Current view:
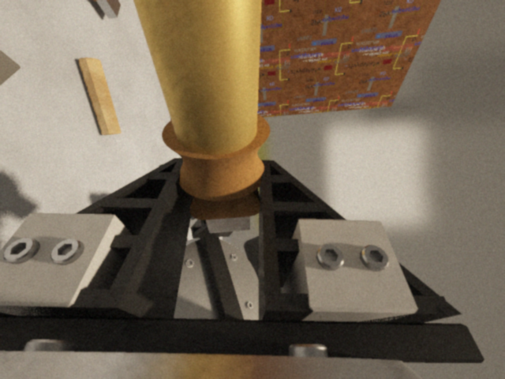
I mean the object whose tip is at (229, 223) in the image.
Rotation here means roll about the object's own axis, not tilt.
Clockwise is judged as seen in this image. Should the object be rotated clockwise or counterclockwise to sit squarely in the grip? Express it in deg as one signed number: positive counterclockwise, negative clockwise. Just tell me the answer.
-7
